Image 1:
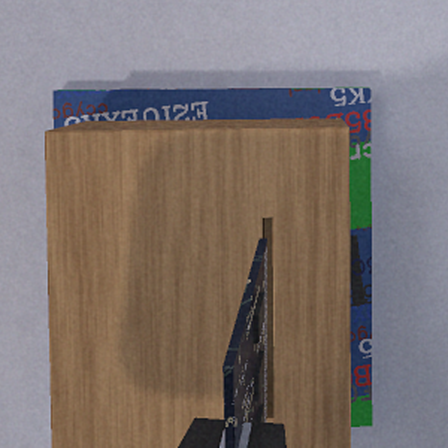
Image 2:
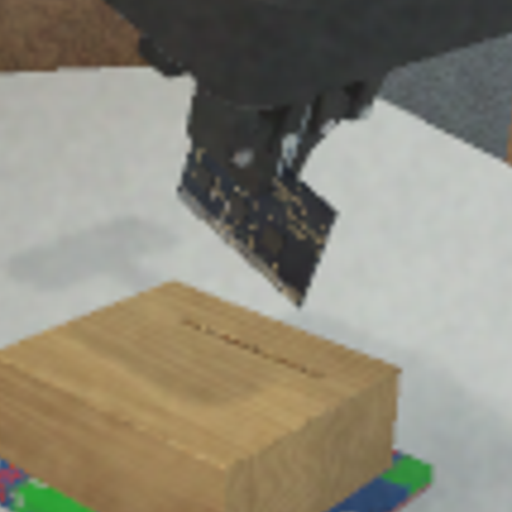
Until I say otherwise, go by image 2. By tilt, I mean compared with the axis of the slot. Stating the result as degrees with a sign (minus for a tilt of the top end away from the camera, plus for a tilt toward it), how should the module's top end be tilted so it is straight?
-19°
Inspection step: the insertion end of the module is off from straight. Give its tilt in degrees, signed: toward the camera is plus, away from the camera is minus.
-19°
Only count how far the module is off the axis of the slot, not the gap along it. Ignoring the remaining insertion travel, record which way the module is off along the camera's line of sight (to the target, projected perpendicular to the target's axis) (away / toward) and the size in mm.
Away, 4.0 mm
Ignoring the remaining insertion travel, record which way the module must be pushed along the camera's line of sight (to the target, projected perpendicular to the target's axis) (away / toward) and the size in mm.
Toward, 4.0 mm
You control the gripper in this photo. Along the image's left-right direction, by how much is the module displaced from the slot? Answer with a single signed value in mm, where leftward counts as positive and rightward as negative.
+4.7 mm
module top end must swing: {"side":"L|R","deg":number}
{"side":"L","deg":12}
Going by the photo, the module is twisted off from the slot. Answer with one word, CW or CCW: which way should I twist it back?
CCW
